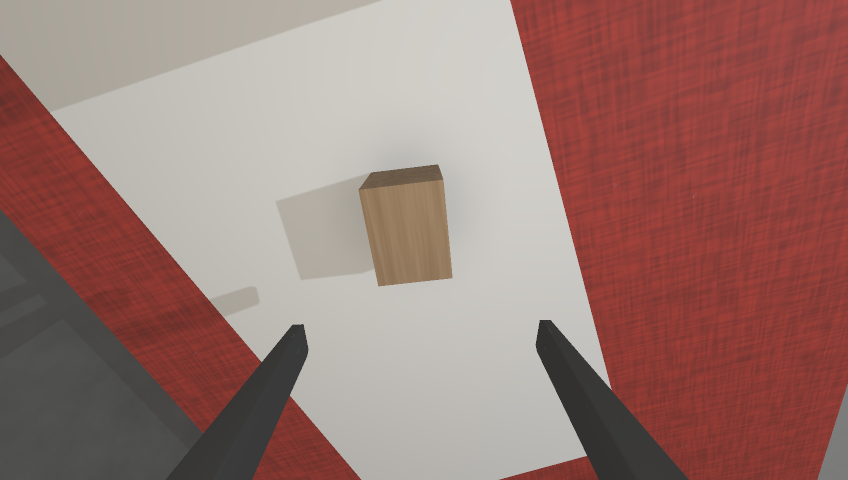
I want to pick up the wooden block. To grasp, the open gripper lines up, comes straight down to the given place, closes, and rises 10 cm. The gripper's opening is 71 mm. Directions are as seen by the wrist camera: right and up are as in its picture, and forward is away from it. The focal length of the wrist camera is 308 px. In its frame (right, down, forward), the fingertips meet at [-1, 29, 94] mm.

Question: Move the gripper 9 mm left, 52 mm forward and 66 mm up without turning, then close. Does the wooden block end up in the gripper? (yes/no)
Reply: no
